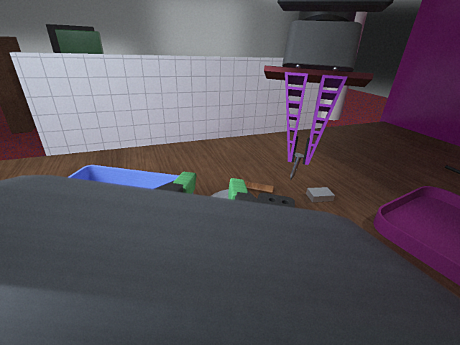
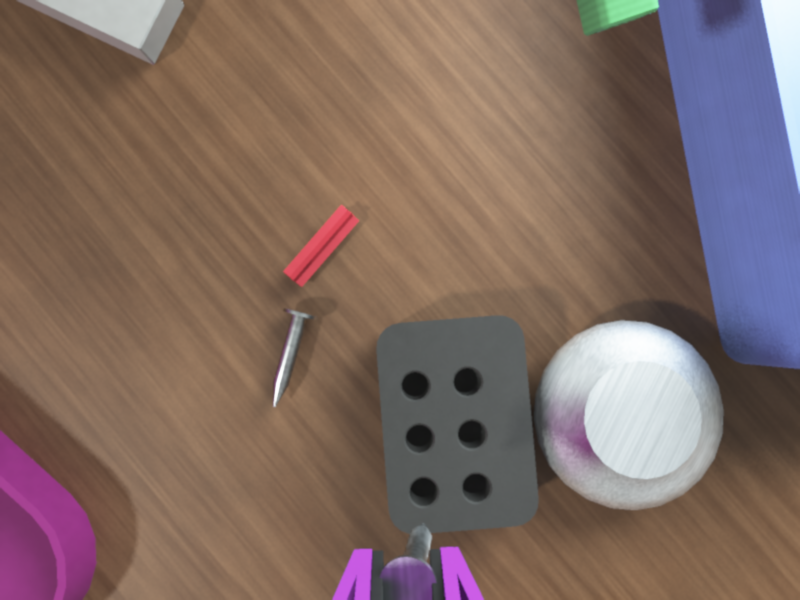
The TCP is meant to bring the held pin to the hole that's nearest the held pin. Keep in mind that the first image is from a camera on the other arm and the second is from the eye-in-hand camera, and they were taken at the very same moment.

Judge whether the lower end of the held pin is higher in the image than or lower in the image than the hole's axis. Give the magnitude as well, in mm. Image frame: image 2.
0 mm
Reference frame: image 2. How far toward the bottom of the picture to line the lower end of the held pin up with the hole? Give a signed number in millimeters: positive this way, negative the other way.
0
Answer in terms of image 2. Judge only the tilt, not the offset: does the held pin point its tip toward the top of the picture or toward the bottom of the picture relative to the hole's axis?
up
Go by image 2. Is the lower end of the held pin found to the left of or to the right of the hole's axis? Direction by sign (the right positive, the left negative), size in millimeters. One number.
-1
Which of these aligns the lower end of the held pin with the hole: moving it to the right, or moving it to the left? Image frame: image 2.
right
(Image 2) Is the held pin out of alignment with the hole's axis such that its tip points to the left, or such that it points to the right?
right
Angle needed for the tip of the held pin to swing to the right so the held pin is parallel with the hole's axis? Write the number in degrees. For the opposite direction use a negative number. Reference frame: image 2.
-8
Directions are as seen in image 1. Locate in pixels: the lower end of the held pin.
(290, 180)
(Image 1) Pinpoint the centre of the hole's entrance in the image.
(285, 201)
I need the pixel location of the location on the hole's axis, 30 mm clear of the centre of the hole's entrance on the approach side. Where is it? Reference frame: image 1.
(289, 179)
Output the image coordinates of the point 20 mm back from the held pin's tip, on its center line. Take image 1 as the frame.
(296, 164)
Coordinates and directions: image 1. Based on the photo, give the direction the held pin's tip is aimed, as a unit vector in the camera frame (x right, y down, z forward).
[-0.19, 0.87, 0.45]
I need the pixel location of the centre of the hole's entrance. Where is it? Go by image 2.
(423, 492)
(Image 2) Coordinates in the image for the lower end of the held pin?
(423, 524)
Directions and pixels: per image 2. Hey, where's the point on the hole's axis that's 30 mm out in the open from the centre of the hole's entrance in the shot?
(428, 525)
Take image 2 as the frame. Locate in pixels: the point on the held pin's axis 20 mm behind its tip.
(414, 561)
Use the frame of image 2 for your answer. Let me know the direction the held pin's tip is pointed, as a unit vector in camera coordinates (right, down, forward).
[0.14, -0.02, 0.99]
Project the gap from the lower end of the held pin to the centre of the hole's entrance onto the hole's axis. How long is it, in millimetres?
30 mm
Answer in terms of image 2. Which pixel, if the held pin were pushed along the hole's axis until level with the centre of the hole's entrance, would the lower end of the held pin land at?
(420, 492)
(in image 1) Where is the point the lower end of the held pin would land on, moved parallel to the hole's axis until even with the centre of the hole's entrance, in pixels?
(286, 202)
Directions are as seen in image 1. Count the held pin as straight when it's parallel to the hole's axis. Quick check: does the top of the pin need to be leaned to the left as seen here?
Yes.
